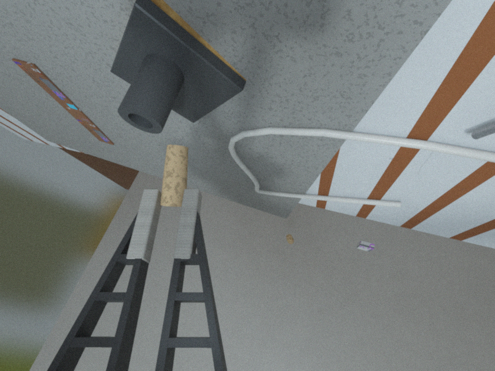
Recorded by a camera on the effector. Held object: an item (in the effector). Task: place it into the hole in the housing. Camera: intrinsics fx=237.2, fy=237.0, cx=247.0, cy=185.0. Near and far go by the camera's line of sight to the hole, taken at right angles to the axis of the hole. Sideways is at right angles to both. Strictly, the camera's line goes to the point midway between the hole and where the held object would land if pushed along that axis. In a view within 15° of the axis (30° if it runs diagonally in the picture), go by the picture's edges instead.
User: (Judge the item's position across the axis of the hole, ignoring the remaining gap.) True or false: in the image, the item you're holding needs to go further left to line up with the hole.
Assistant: True

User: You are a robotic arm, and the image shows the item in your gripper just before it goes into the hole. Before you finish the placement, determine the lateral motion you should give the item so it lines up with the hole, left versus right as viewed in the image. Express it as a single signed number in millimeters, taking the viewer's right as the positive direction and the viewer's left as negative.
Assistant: -22.1 mm

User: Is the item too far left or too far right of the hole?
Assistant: right

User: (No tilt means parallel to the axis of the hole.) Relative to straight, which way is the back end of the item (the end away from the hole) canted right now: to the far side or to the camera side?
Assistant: Far side

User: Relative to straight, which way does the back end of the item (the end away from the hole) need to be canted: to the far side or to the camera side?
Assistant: Camera side

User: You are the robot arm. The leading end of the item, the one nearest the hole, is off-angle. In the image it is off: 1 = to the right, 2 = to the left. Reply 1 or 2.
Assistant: 2
